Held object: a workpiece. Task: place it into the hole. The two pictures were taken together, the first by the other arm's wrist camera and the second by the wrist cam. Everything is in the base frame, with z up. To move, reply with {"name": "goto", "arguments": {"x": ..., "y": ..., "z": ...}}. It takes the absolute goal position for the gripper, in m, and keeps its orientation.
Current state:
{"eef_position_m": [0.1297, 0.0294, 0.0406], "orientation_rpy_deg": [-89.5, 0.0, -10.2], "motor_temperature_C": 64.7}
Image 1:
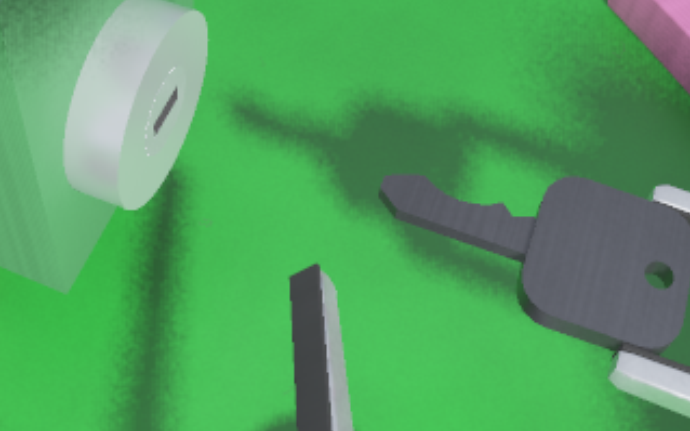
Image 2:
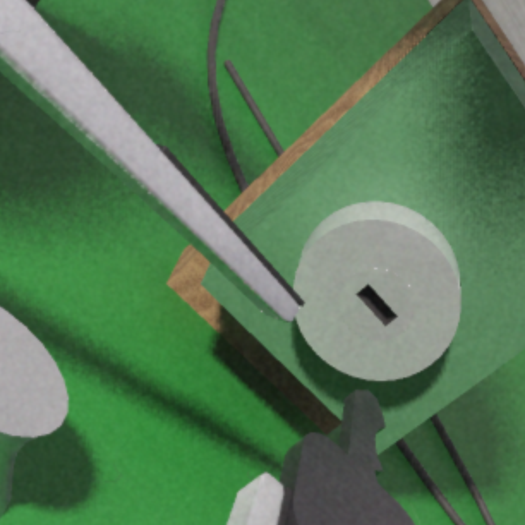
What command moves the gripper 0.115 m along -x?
{"name": "goto", "arguments": {"x": 0.0147, "y": 0.0294, "z": 0.0406}}
